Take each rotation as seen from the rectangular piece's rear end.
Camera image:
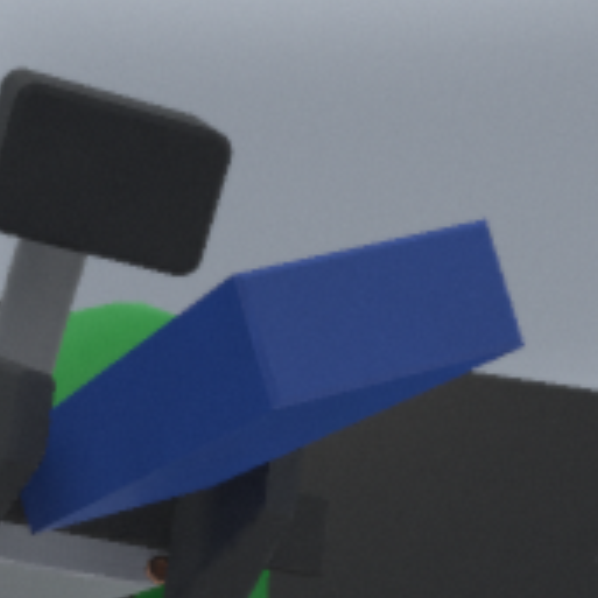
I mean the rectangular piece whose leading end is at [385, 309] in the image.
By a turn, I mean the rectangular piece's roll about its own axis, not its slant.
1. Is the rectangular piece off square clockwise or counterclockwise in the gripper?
Clockwise
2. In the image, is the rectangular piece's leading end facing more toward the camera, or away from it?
Toward
